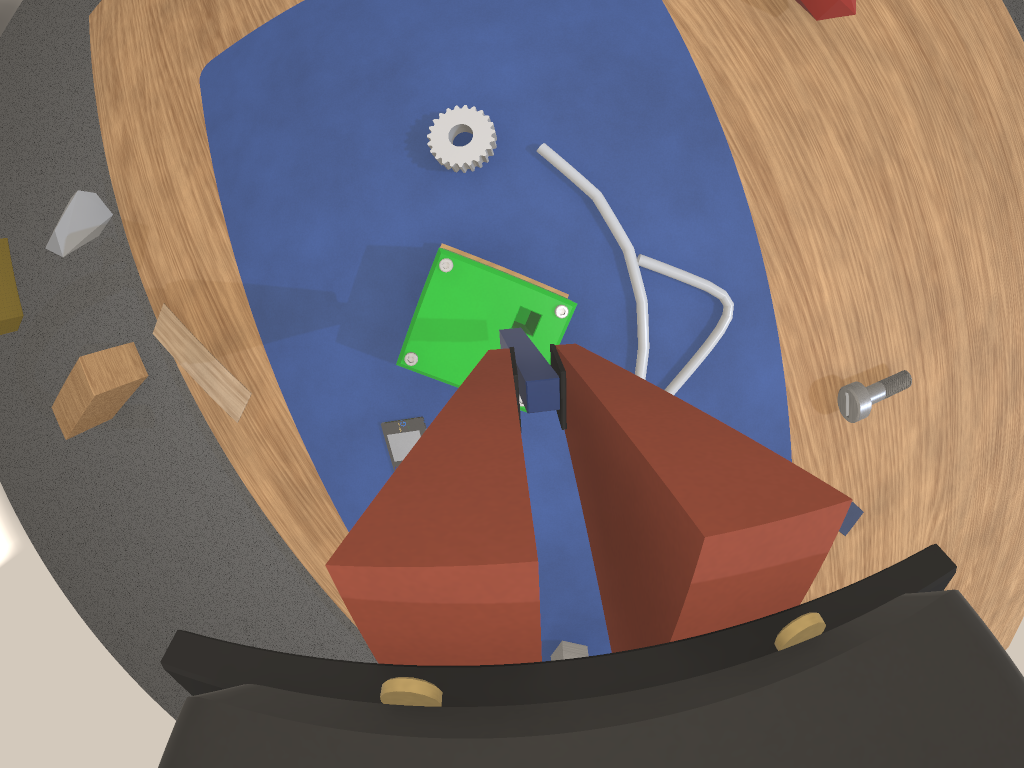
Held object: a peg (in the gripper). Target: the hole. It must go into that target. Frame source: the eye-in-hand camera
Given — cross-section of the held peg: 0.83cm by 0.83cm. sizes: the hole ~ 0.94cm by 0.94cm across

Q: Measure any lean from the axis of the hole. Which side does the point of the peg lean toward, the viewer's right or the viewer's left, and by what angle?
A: The viewer's left, 3°

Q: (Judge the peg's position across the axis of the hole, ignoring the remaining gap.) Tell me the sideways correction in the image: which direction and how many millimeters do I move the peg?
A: Right, 7.5 mm

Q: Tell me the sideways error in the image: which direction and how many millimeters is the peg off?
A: Left, 7.5 mm

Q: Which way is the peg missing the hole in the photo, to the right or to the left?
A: It's missing it to the left.

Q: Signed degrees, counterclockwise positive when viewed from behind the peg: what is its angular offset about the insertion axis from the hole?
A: +27

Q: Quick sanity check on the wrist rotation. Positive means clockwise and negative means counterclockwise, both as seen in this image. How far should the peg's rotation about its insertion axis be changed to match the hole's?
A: 27°

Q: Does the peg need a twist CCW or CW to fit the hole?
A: It needs a 27° twist CW.

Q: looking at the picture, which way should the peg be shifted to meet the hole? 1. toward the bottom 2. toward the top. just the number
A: 2

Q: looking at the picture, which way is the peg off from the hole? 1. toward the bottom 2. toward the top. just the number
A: 1
